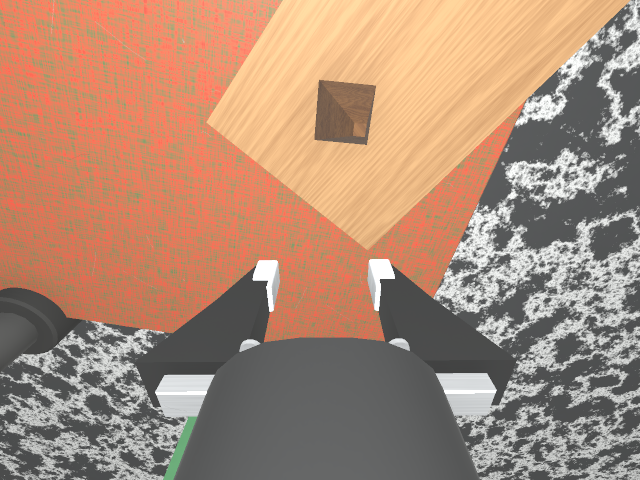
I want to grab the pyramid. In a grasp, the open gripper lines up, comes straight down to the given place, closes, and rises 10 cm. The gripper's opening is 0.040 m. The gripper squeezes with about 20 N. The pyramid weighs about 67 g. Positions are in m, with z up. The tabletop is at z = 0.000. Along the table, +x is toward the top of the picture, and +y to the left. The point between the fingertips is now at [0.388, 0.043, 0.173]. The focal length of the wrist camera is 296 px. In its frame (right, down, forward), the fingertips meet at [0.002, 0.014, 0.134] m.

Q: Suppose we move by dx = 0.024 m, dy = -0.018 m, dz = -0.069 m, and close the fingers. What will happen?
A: The fingers miss it, and close on air.

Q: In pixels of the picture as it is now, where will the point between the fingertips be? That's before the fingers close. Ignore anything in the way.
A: [351, 178]

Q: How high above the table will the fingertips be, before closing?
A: 0.104 m

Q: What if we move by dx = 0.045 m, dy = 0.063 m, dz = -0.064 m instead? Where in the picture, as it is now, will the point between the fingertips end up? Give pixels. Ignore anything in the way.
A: [213, 144]

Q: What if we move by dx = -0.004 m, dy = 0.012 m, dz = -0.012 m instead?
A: [298, 264]
